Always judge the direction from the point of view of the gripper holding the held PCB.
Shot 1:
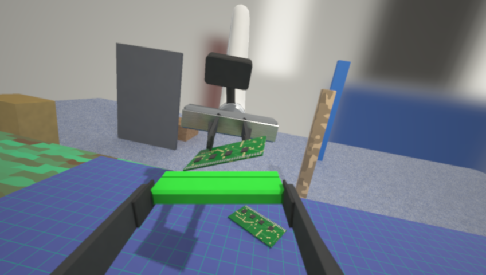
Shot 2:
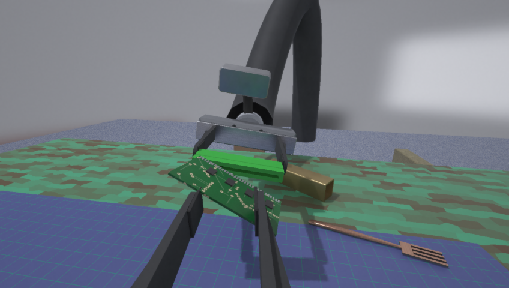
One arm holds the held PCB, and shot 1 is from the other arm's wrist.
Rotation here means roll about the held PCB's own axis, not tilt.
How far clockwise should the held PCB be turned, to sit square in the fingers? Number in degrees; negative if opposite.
-28

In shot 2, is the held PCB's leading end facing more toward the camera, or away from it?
Away
